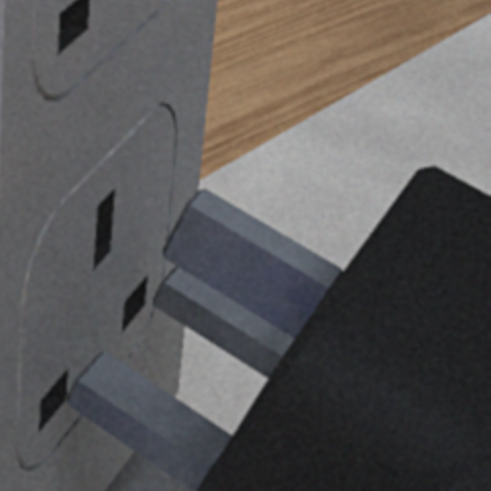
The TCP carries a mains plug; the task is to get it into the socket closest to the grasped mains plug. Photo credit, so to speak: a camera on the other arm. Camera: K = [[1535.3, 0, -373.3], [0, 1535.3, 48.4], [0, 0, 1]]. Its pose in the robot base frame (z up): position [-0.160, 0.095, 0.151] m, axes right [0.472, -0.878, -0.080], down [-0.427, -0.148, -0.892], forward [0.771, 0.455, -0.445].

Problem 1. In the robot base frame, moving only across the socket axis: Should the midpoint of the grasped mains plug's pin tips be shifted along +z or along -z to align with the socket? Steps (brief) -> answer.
Move down in the image ≈ 3.6 mm, along [-0.58, 0.12, -0.80]
Move farther from the camera ≈ 2.5 mm, along [0.79, -0.16, -0.60]
z: 3.6 × -0.8 + 2.5 × -0.6 = -4.4 mm
=> -z
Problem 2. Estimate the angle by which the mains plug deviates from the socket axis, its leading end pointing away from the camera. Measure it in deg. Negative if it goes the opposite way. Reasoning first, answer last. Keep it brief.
If it were straight, the mains plug would be seen about 73° from end-on
It's seen about 83° from end-on
Its back end leans 83 - 73 = 10° farther from the camera, so its leading end points closer to the camera
=> -10
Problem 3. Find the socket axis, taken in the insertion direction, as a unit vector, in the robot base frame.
[0.20, 0.98, 0.00]
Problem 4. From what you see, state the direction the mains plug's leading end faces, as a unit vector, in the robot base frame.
[0.21, 0.93, 0.30]
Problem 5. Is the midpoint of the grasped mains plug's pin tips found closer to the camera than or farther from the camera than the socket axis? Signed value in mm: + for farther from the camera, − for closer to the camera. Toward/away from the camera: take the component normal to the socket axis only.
-2.5
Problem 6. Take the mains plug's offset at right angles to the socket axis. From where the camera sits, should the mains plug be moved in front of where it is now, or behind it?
behind
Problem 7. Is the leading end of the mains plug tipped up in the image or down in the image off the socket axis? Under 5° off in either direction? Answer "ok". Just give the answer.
up
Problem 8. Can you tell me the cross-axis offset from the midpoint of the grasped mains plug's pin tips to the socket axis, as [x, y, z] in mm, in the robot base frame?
[-0.1, 0.0, -4.4]
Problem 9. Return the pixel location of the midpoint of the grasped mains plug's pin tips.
(155, 268)
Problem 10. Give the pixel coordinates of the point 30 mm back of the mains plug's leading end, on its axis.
(416, 430)
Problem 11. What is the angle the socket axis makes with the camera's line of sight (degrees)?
72°
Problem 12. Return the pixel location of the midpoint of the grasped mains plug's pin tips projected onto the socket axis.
(151, 301)
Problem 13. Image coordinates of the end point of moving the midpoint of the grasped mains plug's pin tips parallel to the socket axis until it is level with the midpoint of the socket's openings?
(103, 251)
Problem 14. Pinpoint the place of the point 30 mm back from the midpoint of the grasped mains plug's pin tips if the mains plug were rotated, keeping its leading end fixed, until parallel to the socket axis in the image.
(446, 363)
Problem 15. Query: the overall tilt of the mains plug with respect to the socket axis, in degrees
17°
